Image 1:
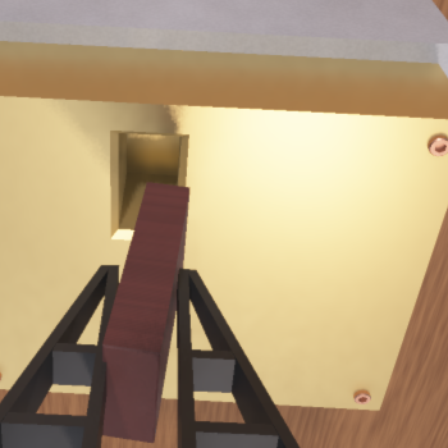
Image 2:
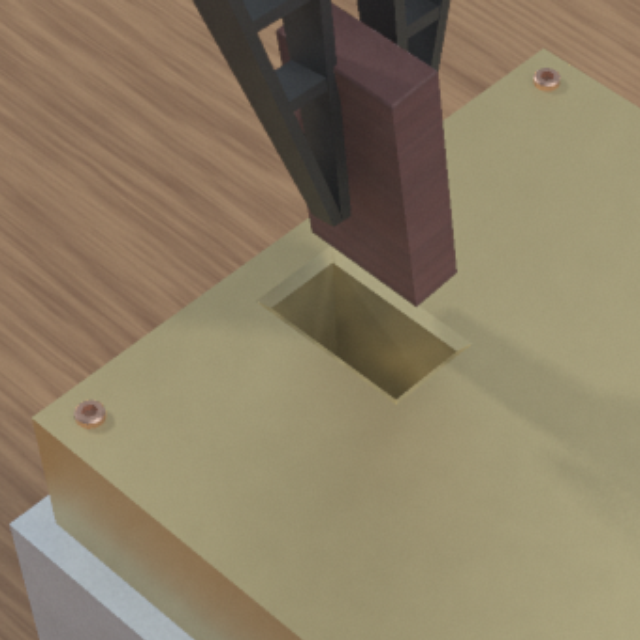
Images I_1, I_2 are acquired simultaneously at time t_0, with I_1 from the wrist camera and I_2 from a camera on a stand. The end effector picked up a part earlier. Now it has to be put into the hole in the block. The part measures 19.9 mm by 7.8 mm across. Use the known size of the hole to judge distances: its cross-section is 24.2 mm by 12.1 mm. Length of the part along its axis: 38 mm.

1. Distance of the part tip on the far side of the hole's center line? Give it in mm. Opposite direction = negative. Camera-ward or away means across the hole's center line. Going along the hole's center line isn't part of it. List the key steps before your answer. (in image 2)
Image 2: leading end at (384, 253), hole at (363, 322)
Image 1: leading end at (166, 226), hole at (147, 189)
Let g be the gap along the axis, d the offset away from image 2's camera, and s the offset to the right in image 2
s ≈ 3.1 mm
In image 2 it looks 9.2 mm out along the axis: 0.67 g + 0.74 d - 0.01 s = 9.2
In image 1 it looks 6.6 mm out along the axis: 0.61 g - 0.6 d + 0.53 s = 6.6
Solving: g = 10.8 mm, d = 2.7 mm
Answer: 2.7
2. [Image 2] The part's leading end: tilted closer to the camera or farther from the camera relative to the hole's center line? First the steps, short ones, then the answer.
If it were straight, the part would be seen about 44° from end-on
It's seen about 40° from end-on
Its tail end leans 44 - 40 = 4° closer to the camera, so its leading end points farther from the camera
Answer: farther
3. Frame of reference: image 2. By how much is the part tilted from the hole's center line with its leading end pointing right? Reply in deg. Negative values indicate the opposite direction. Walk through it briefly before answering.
Leading end at (384, 253)
30 mm back along its center line: (362, 96)
If it were straight, that would be at (380, 84)
The difference has a component of 18.6 px left
At about 8.12 px/mm, that's 18.6 / 8.12 = 2.3 mm
Its tail end leans asin(2.3 / 30) = 4° that way, so its leading end points right
Answer: 4
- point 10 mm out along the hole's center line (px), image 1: (144, 221)
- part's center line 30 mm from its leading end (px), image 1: (138, 353)
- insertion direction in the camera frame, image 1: [0.04, -0.54, 0.84]
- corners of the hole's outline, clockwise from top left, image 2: (270, 300), (332, 255), (457, 344), (395, 392)
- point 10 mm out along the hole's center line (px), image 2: (361, 272)
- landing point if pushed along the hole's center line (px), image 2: (385, 307)
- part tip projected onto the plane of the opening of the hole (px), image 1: (168, 191)
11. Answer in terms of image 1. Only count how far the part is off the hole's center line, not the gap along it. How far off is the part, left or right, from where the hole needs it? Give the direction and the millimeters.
4.0 mm right
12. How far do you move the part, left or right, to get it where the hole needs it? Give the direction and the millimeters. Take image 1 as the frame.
4.0 mm left
